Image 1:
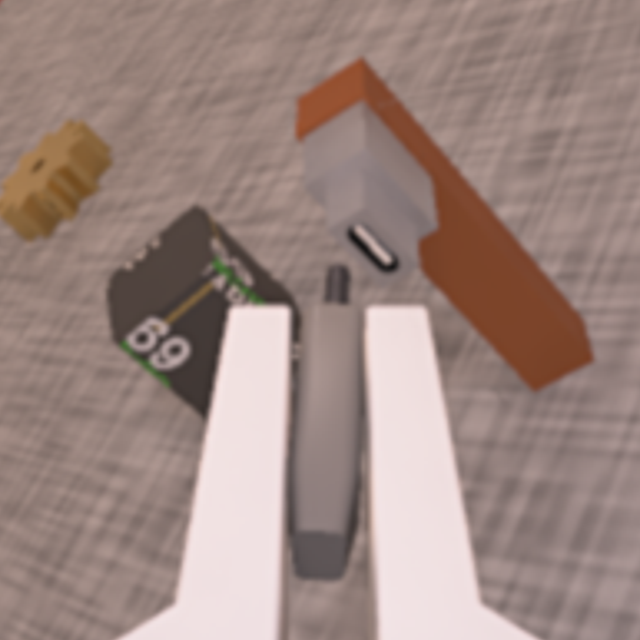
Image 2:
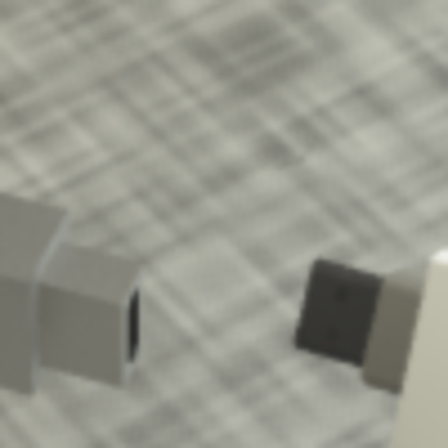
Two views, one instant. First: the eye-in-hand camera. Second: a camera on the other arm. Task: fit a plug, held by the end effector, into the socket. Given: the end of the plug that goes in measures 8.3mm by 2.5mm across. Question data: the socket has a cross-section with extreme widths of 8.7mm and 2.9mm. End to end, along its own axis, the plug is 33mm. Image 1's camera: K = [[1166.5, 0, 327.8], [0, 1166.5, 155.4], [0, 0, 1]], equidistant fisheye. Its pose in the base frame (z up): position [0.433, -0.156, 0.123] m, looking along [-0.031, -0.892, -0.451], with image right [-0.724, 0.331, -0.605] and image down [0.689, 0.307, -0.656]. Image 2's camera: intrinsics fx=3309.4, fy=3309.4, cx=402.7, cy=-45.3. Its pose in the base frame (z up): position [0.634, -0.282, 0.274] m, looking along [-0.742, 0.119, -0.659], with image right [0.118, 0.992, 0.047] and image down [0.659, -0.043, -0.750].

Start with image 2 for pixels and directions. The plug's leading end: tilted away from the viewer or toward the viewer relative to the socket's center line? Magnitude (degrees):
3° away

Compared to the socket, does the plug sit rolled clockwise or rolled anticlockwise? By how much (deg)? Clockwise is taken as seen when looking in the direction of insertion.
37° clockwise

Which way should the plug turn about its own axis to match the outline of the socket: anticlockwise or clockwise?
anticlockwise

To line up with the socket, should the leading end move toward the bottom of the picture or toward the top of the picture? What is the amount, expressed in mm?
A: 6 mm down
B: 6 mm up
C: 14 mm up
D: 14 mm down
A

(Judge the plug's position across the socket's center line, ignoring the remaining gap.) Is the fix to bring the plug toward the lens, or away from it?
Away from the lens, 6 mm.

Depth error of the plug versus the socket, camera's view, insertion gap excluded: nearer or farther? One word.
nearer
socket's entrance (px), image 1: (373,249)
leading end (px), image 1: (338,293)
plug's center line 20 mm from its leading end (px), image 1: (327,440)
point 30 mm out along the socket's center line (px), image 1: (384,441)
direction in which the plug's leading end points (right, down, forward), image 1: [0.05, -0.57, 0.82]
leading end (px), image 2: (305,302)
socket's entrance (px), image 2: (133,326)
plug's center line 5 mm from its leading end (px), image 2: (358,318)
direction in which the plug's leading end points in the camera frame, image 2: [-0.94, -0.24, 0.25]
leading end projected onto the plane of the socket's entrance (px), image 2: (135,257)
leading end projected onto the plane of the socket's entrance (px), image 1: (336,201)
